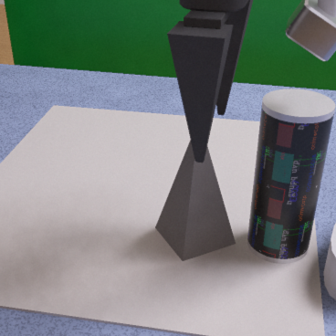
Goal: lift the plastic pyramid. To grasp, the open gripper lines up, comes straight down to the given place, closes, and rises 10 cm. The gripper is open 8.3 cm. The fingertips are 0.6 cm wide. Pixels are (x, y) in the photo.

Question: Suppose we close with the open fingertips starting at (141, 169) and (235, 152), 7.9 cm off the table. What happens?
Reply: It's held firmly, and lifts cleanly.
